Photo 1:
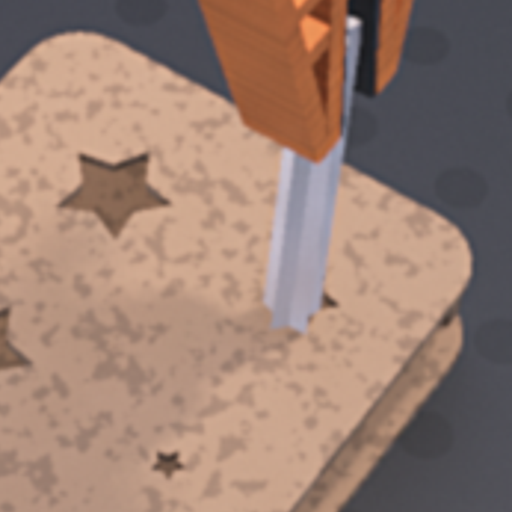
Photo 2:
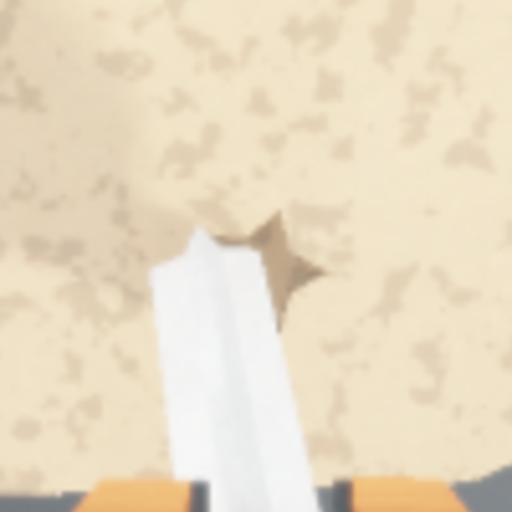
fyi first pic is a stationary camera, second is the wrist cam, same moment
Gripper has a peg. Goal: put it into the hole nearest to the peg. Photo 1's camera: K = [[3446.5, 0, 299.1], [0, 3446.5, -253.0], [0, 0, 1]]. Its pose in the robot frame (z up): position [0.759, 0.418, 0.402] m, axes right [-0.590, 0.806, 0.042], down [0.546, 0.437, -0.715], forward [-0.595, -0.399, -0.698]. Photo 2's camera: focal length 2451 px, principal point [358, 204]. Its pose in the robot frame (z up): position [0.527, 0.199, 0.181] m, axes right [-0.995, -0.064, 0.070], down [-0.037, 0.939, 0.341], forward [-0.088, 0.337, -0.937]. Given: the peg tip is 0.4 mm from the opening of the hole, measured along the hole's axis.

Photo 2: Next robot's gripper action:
Swing the peg's tail end 3° to the left, pivoting on its tip. Turn it 27° clockwise, as seen from its tail end. Move the peg 3.6 mm to the right. Then push it straight in.
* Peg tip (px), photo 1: [290, 312]
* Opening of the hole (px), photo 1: [305, 297]
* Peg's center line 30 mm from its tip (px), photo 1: [310, 168]
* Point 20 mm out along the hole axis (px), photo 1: [311, 206]
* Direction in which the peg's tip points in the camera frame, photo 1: [-0.09, 0.74, 0.67]
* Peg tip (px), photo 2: [207, 275]
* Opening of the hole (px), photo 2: [258, 273]
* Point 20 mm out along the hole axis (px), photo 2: [268, 388]
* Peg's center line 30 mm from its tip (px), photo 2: [241, 469]
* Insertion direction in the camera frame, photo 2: [-0.07, -0.34, 0.94]
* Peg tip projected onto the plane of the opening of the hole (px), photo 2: [207, 273]
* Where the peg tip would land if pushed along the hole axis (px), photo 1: [290, 314]
